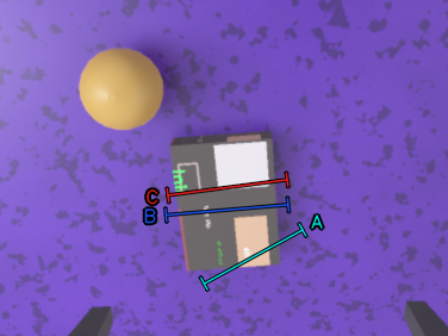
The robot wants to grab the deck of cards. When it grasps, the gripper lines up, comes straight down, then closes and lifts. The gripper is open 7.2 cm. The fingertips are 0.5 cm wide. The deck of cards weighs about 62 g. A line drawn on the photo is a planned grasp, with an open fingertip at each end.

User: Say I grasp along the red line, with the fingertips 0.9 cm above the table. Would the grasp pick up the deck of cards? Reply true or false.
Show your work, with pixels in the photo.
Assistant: Open fingertips: (167, 195) and (287, 179)
Way in: clear.
The fingers overlap it by 0.7 cm from their tips.
Width at the pads: 5.7 cm
Once gripped, the pads press on it head-on.
Weight: about 62 g
Center of mass: (228, 202), 1.0 cm horizontally from the middle of where it's gripped
The pads can hold that.
Answer: true
